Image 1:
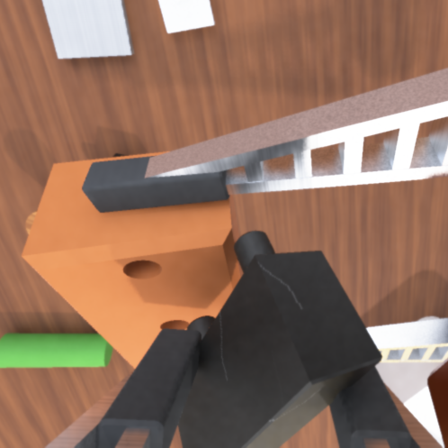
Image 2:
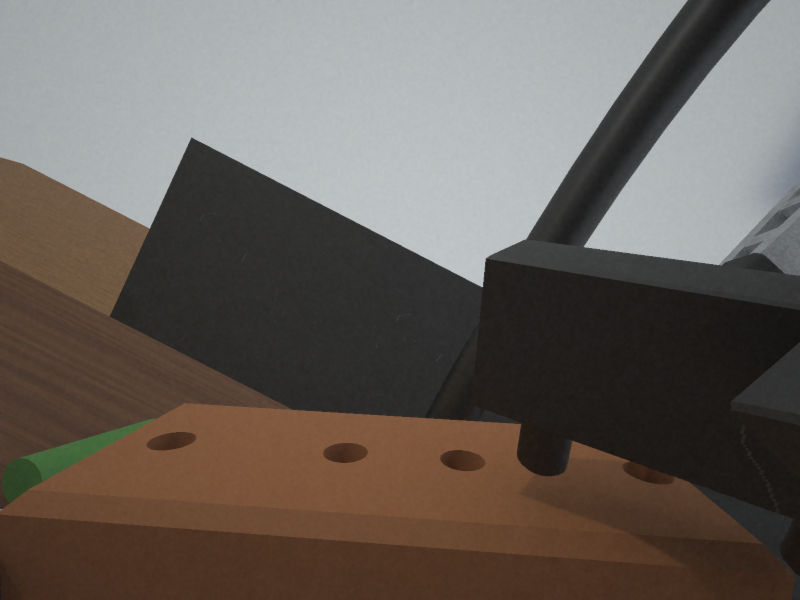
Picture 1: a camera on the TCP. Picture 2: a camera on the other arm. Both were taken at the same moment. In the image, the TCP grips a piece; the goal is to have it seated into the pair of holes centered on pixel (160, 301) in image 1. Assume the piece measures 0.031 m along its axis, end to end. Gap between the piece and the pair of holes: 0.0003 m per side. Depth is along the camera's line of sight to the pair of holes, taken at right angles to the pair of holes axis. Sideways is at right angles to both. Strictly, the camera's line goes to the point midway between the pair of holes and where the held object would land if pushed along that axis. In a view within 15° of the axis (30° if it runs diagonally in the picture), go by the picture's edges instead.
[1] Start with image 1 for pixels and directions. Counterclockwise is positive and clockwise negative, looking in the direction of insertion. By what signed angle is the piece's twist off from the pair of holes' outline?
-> -29°

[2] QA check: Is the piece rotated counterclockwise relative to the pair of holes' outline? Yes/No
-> No

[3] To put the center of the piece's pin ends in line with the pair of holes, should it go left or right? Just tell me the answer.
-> left

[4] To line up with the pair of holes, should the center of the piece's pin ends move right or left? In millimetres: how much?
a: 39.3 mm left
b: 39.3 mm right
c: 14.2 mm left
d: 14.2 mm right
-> c

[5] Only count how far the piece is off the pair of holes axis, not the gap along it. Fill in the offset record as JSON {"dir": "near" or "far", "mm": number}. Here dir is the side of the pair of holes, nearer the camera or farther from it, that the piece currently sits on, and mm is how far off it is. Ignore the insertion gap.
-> {"dir": "near", "mm": 11.7}

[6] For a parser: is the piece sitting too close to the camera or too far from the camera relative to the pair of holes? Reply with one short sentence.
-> It is too close to the camera.

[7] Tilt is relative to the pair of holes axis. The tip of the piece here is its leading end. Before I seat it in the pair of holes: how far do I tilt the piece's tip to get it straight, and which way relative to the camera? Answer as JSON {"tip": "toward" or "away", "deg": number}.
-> {"tip": "toward", "deg": 3}

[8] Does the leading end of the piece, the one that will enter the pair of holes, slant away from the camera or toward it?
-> away

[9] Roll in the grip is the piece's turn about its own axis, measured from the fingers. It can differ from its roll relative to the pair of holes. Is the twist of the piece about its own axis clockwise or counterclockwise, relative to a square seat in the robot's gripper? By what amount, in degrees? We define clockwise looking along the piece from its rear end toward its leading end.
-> clockwise, 23°
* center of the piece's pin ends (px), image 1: (222, 285)
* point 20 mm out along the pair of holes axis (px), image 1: (155, 391)
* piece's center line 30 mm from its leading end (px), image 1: (272, 427)
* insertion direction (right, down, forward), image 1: [-0.17, -0.73, 0.66]
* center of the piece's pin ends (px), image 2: (660, 508)
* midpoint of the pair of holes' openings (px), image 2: (554, 466)
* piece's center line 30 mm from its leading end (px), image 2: (727, 292)
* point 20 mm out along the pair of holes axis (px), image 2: (563, 351)
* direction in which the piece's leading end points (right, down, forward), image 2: [-0.04, 0.94, 0.34]
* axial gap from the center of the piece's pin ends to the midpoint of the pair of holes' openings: 2.8 mm
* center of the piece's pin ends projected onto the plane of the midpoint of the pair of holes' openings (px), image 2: (658, 528)
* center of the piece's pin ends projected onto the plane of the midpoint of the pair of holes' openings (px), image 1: (222, 274)

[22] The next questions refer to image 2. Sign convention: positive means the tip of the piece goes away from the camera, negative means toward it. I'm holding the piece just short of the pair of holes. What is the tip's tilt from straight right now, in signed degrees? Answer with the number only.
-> 13

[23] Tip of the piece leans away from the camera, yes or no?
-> Yes
